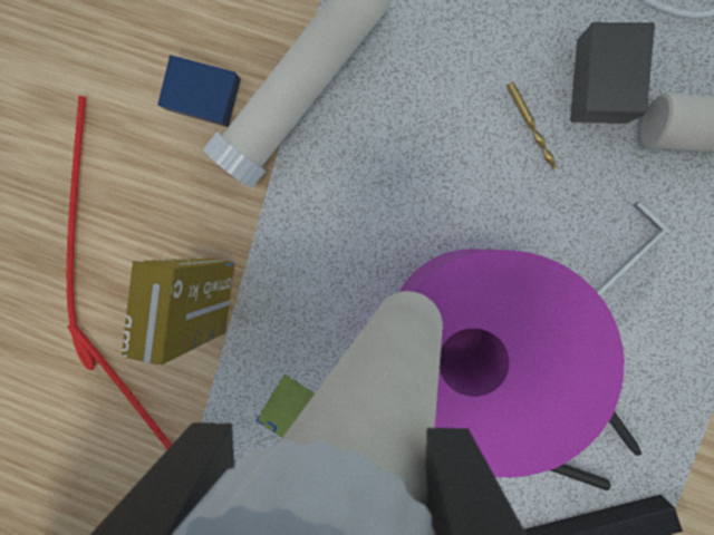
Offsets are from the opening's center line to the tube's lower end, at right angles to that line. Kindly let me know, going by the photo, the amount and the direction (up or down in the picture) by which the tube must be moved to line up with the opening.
Down, 19.5 mm

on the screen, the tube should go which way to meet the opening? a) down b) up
a

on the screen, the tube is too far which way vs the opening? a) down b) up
b

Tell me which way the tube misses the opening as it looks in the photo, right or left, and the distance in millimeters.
Left, 29.9 millimeters

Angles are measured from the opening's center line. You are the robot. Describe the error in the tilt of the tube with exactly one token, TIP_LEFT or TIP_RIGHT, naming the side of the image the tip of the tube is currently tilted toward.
TIP_RIGHT

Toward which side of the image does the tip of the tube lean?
Right

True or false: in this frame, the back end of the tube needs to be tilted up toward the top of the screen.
True
